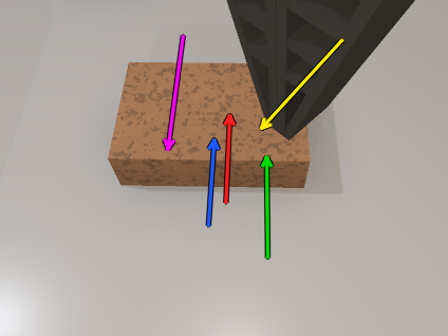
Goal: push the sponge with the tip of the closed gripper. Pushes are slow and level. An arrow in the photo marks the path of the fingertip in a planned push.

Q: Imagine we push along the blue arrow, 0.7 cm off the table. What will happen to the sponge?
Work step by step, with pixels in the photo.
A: The push goes from [208, 225] to [214, 140].
In the photo, it goes mostly up.
The center of mass is at [213, 123]. Projected to the push's height, it's at [214, 130].
The push's line passes through the center of mass.
Pushing up, through the center of mass, slides it with almost no turn.
Answer: It slides along with almost no turn.
